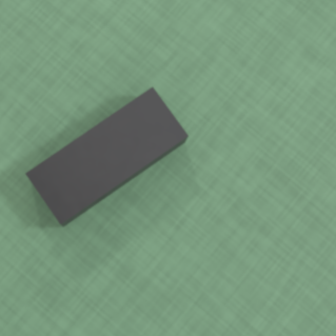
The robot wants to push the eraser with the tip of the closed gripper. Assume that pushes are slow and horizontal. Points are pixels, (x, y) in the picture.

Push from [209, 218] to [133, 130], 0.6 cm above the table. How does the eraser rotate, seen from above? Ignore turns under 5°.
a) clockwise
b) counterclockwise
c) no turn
b
